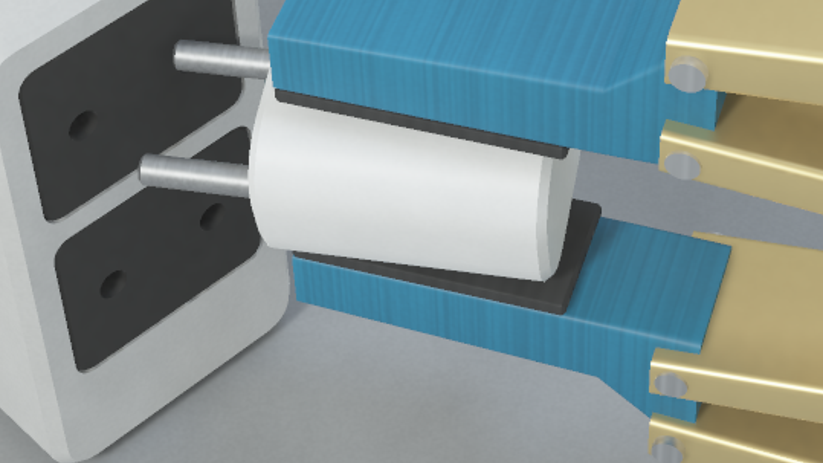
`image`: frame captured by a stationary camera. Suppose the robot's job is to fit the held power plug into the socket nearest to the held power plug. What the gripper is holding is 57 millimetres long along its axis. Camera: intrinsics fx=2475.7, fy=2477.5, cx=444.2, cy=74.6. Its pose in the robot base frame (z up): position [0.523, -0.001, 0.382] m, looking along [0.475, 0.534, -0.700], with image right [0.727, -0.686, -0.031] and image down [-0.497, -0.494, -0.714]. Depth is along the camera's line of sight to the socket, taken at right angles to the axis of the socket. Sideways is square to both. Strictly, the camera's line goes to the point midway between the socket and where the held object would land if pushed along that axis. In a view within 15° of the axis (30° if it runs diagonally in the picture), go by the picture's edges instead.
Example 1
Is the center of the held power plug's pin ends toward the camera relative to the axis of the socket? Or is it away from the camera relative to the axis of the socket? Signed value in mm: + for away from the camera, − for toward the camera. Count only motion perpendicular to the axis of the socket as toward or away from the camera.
-2.8
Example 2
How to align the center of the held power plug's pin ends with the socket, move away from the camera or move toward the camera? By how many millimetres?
away, 2.8 mm
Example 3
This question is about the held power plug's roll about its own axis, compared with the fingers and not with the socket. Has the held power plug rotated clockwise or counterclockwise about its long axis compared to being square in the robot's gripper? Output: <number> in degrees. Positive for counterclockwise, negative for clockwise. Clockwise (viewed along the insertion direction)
11.8
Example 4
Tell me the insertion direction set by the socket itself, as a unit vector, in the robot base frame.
[0.00, 1.00, 0.00]
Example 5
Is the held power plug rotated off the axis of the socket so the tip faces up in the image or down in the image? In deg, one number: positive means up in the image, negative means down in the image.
-30.8
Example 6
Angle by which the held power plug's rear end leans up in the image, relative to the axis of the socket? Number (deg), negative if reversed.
30.8
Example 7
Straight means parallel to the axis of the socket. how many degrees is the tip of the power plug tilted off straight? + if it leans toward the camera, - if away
+17.5°
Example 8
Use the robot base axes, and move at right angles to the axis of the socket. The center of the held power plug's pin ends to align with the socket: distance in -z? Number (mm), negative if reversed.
2.4
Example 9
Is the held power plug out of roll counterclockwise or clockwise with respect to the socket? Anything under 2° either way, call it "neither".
counterclockwise
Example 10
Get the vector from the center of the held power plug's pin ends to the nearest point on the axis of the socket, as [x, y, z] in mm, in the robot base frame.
[1.5, 0.0, -2.4]
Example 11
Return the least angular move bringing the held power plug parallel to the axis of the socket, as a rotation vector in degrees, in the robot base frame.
[1, 0, -35]
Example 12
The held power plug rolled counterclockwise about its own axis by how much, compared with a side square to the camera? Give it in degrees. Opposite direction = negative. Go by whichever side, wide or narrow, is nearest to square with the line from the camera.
-31.6
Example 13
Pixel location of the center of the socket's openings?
(137, 91)
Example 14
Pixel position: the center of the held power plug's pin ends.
(159, 110)
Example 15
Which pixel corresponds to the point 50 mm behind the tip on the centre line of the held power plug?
(516, 151)
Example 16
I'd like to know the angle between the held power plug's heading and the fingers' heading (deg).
5.9°
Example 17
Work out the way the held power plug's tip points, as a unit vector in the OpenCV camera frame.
[-0.98, -0.11, 0.18]
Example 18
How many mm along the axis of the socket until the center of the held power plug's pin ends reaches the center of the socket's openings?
7.2 mm
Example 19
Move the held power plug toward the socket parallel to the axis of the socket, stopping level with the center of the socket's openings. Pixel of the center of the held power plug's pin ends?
(127, 84)
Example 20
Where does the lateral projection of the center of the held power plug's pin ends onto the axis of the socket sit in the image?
(169, 117)
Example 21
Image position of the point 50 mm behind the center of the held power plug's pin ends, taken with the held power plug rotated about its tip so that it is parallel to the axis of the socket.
(405, 308)
